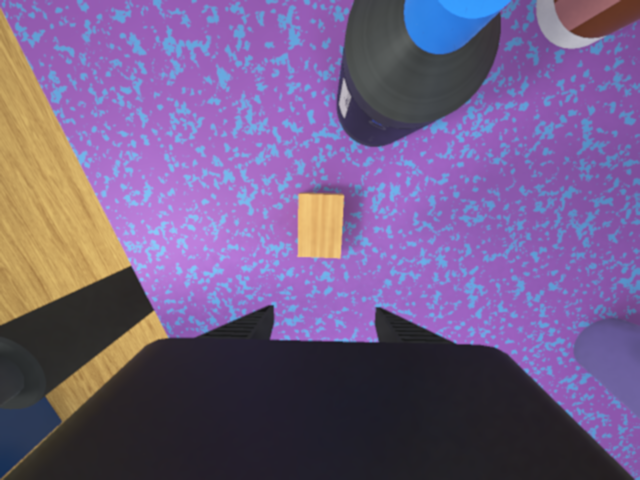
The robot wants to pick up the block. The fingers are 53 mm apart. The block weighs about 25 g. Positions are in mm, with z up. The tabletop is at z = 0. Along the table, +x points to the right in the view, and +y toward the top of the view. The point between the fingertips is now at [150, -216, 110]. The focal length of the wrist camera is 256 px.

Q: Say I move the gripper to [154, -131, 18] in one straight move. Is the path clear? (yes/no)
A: no

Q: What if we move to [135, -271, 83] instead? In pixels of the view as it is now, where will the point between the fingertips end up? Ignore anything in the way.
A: [302, 366]

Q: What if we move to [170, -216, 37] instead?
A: [351, 267]

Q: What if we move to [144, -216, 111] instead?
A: [314, 315]

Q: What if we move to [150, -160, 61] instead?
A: [325, 198]

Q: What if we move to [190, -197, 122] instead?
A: [413, 292]

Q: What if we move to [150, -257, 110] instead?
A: [324, 380]

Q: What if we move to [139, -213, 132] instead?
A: [299, 335]

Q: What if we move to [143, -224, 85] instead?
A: [314, 305]
